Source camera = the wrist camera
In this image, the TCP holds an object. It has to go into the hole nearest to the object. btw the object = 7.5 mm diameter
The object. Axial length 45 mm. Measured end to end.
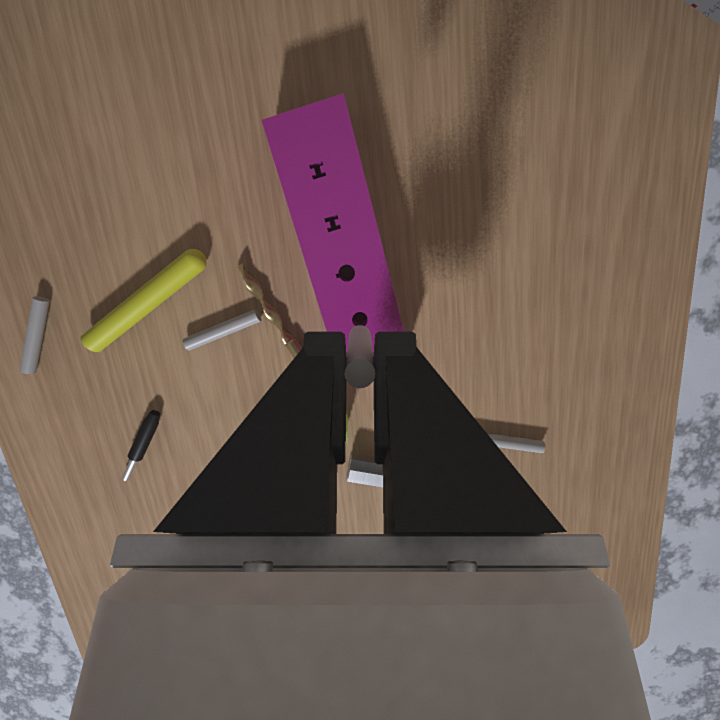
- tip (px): (359, 335)
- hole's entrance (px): (359, 319)
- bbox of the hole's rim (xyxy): [352, 311, 367, 327]
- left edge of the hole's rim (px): (352, 319)
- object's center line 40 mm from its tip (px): (359, 368)
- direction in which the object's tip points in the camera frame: [0.00, -0.27, 0.96]
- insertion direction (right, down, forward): [0.00, -0.27, 0.96]

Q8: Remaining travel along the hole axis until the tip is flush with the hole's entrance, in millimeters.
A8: Can't tell exactly from nearly end-on: probably 45 to 66 mm. A side view would help.
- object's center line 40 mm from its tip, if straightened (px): (359, 368)
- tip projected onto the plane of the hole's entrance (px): (359, 311)

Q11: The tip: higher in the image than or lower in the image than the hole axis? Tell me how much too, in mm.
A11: higher, 4.3 mm

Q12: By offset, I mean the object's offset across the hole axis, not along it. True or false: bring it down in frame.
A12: True
